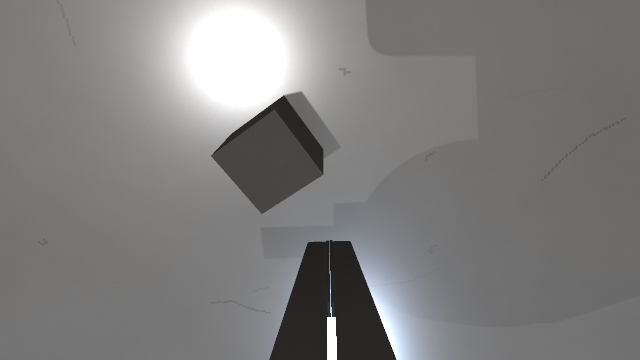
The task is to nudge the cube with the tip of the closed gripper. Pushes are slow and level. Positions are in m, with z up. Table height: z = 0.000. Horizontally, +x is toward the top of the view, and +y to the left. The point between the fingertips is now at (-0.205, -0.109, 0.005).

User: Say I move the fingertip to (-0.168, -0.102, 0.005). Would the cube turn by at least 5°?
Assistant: Yes

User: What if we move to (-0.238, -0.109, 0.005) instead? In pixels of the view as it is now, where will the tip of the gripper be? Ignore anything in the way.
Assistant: (328, 312)

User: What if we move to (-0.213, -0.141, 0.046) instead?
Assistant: (448, 356)

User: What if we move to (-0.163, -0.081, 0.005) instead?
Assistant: (245, 137)

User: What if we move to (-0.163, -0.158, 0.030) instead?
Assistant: (519, 167)
